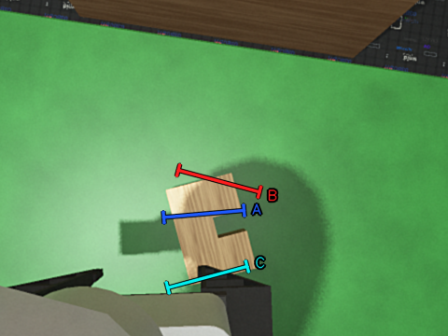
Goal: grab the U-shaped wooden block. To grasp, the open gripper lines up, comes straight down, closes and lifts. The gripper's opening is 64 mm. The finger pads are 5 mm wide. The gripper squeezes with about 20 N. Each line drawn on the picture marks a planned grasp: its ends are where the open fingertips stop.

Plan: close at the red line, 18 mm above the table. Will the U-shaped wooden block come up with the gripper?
No.
